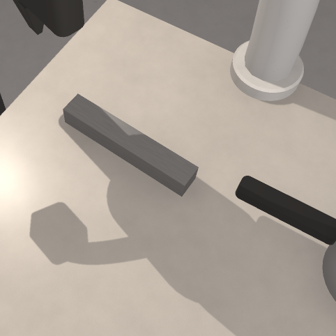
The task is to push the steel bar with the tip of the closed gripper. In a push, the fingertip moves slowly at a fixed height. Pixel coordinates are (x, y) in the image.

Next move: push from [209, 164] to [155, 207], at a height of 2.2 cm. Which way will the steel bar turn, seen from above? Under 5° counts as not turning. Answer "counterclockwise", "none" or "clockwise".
clockwise
